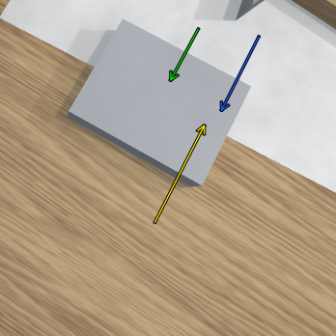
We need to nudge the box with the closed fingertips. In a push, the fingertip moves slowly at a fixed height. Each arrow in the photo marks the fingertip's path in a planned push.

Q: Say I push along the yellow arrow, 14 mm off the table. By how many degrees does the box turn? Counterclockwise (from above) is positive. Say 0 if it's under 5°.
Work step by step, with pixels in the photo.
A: The push goes from (154, 222) to (204, 125).
In the photo, it goes mostly up.
The center of mass is at (156, 102).
The push's line passes right of the center of mass.
Pushing up, right of the center of mass, turns it counterclockwise.
Answer: 32
